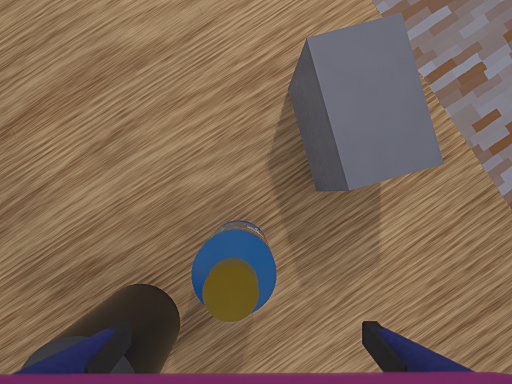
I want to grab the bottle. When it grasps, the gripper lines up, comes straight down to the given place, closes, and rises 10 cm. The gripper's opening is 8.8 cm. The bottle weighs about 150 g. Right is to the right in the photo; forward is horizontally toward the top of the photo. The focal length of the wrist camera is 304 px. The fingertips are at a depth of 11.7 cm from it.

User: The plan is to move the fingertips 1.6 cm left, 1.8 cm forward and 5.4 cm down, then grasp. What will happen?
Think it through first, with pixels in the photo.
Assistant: Open fingertips: (141, 256) and (298, 256)
Their height above the table: 9.8 cm
Way in: clear.
The fingers overlap it by 2.1 cm from their tips.
They meet a corner or a slope.
That's too steep for friction to hold.
Answer: It slips out of the fingers as they lift.
